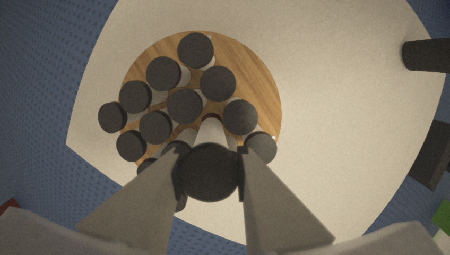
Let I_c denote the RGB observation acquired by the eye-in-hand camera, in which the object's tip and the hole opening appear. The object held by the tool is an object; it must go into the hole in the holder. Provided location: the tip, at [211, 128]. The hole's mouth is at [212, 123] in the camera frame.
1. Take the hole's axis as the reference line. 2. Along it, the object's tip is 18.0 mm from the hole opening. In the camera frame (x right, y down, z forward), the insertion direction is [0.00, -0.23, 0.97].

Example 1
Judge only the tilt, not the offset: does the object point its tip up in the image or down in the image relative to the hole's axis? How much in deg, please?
2° down
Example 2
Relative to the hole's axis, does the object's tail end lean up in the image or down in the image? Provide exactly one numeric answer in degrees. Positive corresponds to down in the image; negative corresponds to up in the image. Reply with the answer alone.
-2
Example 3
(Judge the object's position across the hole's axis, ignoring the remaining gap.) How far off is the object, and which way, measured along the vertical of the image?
2.2 mm toward the bottom
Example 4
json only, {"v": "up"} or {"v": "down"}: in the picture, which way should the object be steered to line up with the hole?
{"v": "up"}
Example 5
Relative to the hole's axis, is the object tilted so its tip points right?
No
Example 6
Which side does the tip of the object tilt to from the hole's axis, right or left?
Left
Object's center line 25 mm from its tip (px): [211, 133]
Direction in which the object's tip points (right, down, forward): [-0.06, -0.19, 0.98]
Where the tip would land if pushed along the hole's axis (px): [212, 125]
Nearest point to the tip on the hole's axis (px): [210, 126]
